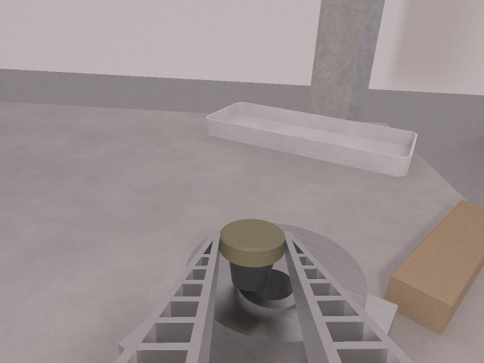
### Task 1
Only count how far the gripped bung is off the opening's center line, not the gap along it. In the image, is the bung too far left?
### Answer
Yes
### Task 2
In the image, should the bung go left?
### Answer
No
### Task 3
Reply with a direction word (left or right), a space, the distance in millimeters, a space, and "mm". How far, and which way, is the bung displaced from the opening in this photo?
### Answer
left 9.4 mm
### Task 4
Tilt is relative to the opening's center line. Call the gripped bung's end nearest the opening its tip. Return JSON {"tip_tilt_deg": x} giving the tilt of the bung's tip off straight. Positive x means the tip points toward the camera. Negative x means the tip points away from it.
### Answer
{"tip_tilt_deg": 5}
